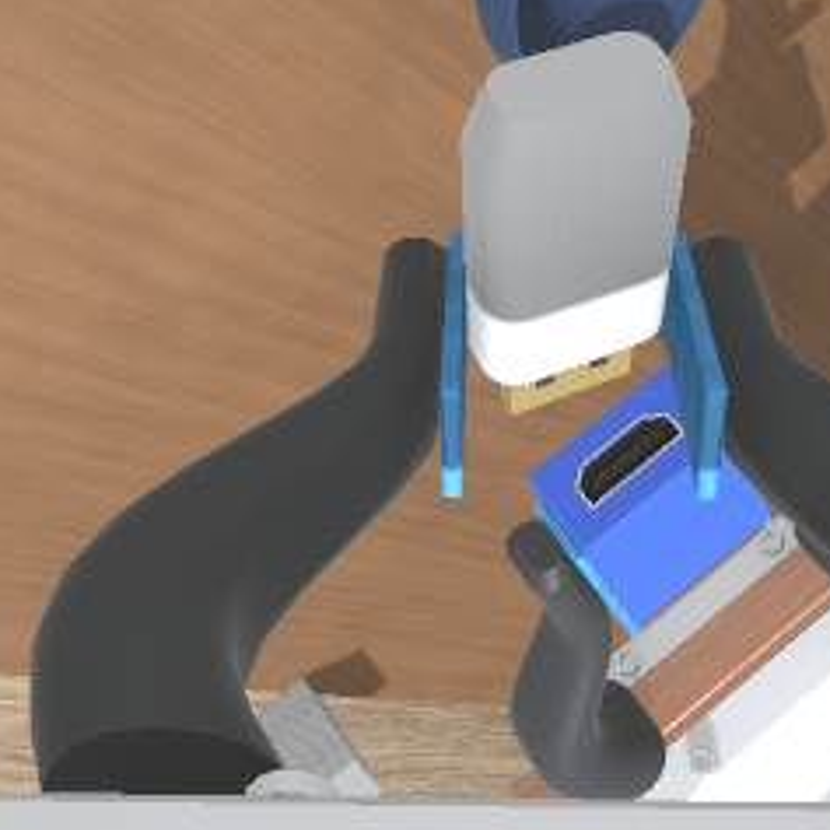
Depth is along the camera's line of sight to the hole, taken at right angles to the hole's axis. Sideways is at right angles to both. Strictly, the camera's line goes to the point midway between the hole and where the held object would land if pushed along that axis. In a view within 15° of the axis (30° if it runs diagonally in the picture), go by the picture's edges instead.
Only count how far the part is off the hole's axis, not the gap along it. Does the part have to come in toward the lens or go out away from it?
out

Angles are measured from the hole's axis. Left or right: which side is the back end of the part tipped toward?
Right

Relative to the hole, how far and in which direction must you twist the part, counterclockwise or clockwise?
Twist it 9° counterclockwise.

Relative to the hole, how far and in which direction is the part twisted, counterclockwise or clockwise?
It's twisted 9° clockwise.

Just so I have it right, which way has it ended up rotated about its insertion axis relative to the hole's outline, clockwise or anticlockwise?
Clockwise
